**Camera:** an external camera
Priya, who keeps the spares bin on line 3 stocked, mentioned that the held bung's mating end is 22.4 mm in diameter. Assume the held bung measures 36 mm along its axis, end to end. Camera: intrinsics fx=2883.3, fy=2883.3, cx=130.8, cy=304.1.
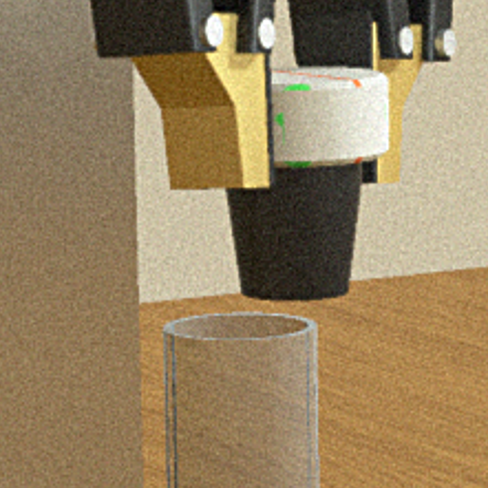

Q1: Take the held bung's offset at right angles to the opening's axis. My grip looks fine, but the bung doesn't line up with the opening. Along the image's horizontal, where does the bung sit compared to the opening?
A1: To the right of it.

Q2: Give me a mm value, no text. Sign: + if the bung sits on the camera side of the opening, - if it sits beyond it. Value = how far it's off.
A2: 6.1

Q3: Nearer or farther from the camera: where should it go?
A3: farther
